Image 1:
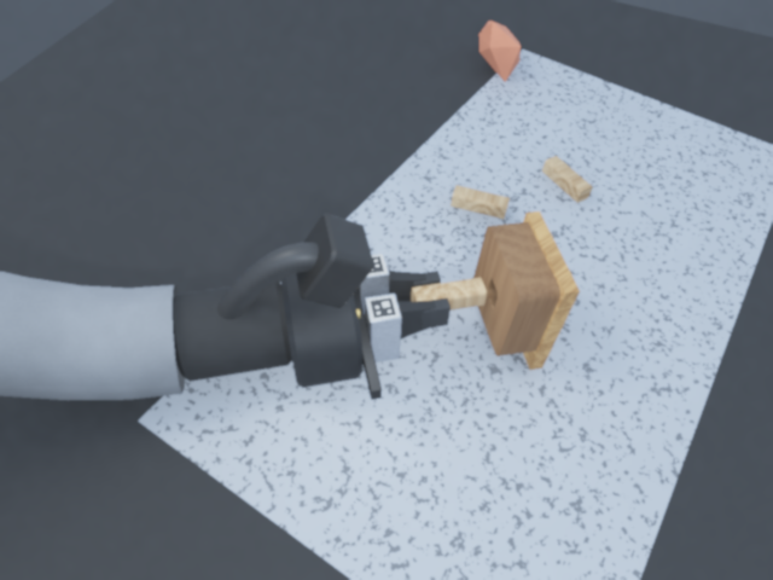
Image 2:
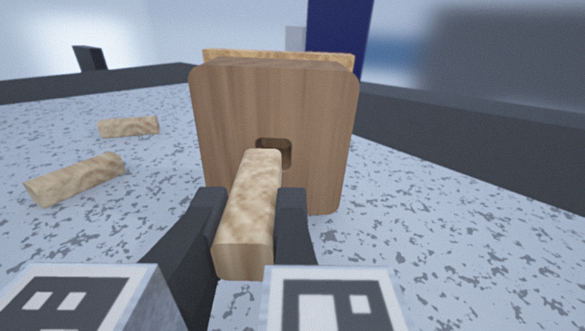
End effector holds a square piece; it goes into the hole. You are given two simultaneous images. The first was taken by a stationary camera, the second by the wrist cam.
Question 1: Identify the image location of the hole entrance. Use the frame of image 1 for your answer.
(492, 293)

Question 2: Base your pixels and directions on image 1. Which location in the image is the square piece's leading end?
(481, 291)

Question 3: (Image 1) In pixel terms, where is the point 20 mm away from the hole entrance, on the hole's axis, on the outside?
(459, 297)

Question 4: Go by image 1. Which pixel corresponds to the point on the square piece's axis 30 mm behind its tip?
(432, 298)

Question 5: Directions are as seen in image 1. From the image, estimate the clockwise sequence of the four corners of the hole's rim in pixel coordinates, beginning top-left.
(490, 276), (498, 294), (493, 309), (486, 291)

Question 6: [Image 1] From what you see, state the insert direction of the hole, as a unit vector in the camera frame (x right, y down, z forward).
[0.98, -0.12, 0.17]

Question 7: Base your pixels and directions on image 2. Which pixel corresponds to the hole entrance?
(273, 155)

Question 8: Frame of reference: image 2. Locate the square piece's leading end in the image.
(263, 164)

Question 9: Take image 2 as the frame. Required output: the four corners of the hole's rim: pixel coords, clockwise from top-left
(254, 138), (291, 139), (290, 171), (255, 170)

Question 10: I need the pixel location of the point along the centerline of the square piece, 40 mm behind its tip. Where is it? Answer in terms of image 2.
(244, 258)

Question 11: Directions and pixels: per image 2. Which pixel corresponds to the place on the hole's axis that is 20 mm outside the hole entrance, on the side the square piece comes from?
(268, 185)

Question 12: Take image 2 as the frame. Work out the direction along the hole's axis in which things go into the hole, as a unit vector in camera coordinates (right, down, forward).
[0.01, -0.50, 0.87]

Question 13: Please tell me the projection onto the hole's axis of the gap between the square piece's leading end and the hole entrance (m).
0.005 m

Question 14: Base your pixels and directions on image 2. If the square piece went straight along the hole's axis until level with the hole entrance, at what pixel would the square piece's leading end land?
(264, 158)

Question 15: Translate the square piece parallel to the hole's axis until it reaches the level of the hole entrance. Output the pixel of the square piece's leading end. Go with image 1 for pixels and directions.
(490, 290)

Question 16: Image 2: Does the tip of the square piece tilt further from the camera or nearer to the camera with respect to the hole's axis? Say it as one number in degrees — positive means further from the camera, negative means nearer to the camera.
-2

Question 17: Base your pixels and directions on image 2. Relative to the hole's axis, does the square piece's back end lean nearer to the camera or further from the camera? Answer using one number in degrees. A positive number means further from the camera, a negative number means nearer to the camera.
2

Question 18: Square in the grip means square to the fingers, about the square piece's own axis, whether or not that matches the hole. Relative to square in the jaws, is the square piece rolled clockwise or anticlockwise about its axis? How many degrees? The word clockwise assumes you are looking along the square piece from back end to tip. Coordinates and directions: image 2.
0 degrees

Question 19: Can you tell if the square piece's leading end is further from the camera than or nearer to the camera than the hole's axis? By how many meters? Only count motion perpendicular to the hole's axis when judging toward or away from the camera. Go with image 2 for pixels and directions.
further, 0.002 m

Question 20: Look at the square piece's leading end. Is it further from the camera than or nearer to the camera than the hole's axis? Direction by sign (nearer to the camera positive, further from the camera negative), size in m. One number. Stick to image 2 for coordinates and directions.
-0.002
